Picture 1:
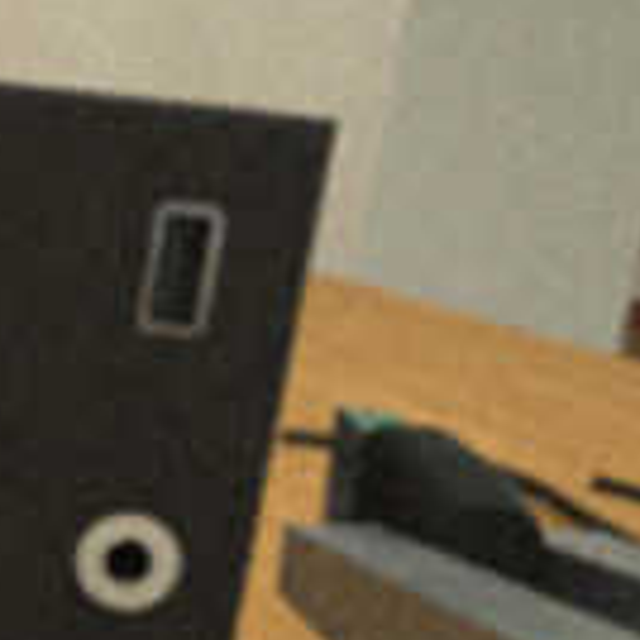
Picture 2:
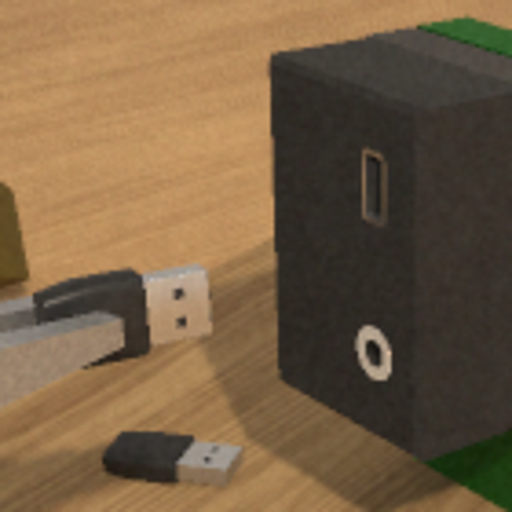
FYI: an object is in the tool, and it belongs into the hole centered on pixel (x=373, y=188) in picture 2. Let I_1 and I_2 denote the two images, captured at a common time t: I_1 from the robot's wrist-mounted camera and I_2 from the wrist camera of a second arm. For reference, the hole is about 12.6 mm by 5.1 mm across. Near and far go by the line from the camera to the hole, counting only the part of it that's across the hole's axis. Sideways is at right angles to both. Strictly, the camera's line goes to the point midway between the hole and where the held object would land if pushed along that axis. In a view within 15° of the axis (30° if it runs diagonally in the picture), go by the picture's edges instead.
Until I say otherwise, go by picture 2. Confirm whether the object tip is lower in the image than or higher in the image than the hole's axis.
Lower
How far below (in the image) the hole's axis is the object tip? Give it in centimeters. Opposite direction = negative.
1.22
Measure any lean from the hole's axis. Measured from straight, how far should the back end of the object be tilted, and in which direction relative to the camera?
8°, toward the camera
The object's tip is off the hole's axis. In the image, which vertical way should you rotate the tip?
Up
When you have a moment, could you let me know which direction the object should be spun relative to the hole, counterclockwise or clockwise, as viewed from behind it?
Clockwise
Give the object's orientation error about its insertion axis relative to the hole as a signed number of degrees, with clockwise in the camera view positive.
-4°
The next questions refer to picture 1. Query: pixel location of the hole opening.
(180, 269)
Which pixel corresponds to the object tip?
(355, 478)
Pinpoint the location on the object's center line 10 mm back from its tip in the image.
(390, 514)
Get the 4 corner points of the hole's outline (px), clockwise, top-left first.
(167, 211), (214, 216), (194, 327), (147, 321)
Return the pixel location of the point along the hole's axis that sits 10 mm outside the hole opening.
(209, 282)
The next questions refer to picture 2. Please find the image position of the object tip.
(205, 298)
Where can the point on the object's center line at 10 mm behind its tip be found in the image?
(151, 309)
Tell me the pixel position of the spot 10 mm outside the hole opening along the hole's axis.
(330, 198)
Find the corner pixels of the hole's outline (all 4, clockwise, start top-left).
(364, 153), (381, 159), (381, 223), (365, 215)
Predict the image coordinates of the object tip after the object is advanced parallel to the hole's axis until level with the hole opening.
(387, 250)
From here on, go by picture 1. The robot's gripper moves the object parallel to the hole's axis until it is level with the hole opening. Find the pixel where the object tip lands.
(202, 373)
